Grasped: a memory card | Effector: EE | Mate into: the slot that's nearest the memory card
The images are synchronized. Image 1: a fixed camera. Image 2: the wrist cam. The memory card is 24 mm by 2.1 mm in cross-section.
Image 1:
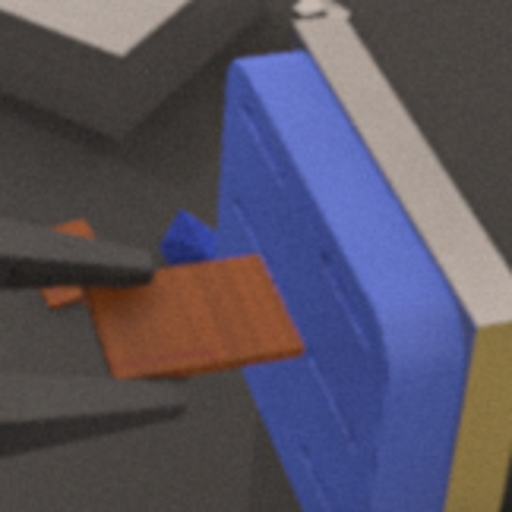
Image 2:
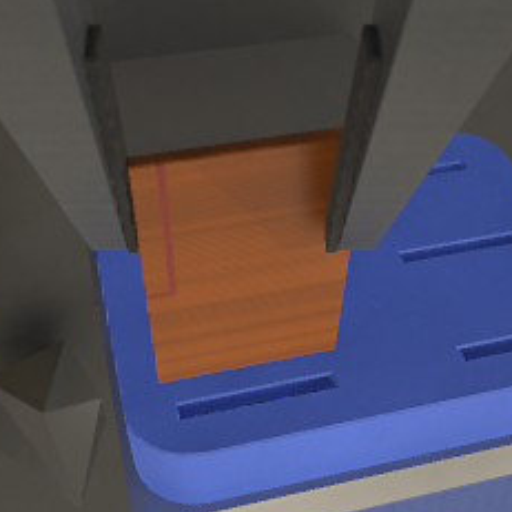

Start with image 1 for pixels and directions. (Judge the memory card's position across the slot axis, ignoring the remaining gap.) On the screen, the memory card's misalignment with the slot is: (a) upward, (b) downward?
(a) upward
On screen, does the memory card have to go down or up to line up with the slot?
Down
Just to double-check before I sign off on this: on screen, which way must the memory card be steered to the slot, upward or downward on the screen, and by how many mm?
Downward, 1 mm
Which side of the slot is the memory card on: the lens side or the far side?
the lens side
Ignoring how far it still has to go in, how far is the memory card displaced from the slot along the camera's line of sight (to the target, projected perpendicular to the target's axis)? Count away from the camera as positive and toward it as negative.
-4 mm
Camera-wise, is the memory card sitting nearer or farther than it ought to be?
nearer
